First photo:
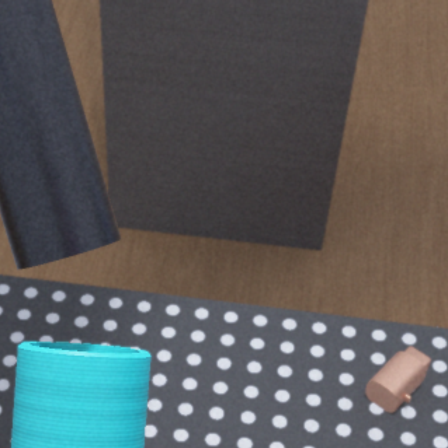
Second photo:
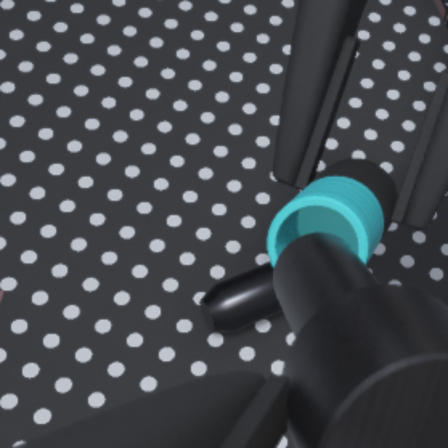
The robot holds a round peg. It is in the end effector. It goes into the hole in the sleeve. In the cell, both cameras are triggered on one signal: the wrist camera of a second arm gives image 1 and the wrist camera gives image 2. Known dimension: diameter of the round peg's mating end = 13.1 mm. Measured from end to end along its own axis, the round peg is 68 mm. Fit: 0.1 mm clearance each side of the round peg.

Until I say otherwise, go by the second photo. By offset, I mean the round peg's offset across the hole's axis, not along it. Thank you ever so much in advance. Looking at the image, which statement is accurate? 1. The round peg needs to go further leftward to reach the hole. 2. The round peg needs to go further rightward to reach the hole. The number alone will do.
1

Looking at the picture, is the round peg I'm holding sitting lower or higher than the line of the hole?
lower

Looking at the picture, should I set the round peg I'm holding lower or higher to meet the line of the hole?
higher

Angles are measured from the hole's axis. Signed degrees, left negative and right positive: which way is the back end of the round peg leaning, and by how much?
+21°
